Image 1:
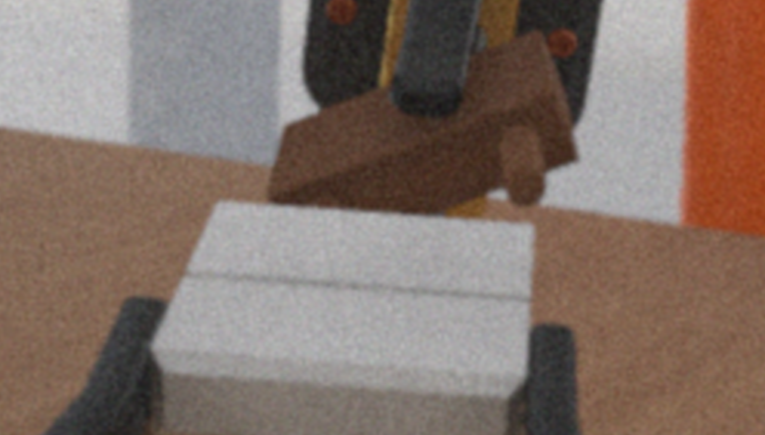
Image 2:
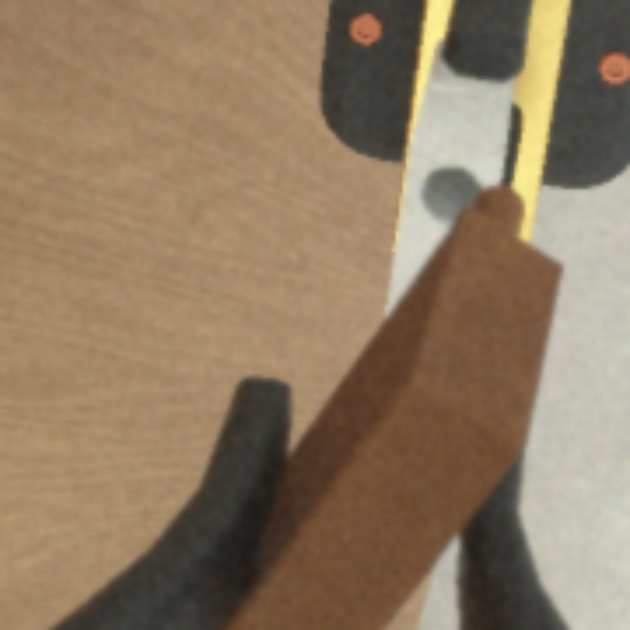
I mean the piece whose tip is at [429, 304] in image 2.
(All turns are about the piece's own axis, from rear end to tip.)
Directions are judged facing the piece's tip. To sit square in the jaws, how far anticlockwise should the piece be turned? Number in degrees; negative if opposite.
-29
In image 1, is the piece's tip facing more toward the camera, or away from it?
toward
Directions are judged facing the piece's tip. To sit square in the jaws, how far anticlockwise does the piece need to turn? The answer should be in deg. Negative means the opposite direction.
-29
